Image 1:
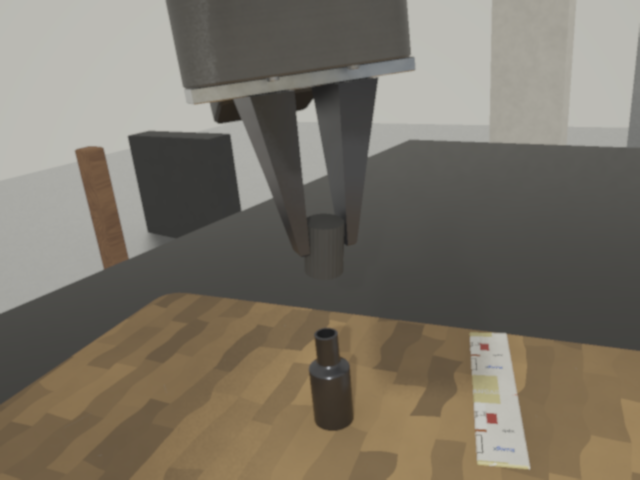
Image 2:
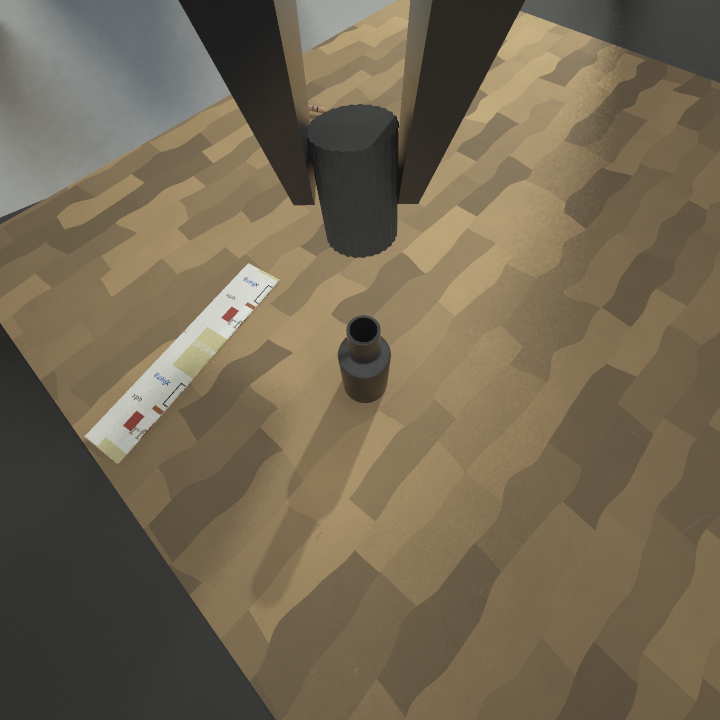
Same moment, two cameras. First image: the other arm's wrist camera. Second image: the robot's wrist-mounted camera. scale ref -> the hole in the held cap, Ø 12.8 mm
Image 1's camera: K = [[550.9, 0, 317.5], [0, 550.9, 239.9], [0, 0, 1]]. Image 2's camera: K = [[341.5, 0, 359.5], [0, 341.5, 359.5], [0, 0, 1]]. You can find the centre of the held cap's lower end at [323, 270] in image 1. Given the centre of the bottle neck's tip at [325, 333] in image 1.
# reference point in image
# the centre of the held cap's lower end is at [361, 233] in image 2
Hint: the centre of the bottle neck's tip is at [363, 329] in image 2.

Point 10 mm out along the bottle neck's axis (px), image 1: [324, 315]
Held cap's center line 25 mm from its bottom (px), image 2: [352, 128]
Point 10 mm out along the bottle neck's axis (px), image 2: [362, 314]
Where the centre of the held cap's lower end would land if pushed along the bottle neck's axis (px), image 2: [364, 311]
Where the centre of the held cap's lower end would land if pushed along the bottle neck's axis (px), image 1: [330, 340]
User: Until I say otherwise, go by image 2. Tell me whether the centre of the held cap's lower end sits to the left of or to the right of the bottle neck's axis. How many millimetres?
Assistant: Right, 0.4 mm
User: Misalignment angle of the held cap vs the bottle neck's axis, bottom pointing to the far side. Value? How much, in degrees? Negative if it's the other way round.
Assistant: -7
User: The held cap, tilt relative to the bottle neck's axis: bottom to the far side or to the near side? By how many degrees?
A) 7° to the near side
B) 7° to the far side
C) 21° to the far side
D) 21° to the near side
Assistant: A
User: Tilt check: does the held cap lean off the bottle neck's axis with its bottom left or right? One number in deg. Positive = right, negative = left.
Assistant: 3
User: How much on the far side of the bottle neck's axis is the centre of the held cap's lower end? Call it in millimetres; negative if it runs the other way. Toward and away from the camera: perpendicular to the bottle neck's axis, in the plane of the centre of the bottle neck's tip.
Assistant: 7.4
